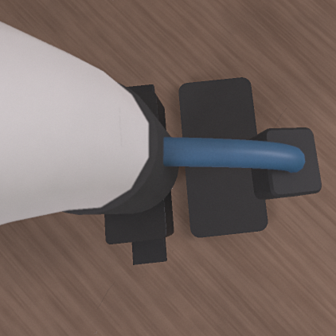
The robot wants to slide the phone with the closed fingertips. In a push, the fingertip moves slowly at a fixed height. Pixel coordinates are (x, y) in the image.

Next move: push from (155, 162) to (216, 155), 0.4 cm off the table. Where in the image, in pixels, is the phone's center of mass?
(221, 155)

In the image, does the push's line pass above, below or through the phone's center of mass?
Through it

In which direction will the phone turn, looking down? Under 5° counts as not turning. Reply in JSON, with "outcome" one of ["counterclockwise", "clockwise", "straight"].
{"outcome": "straight"}
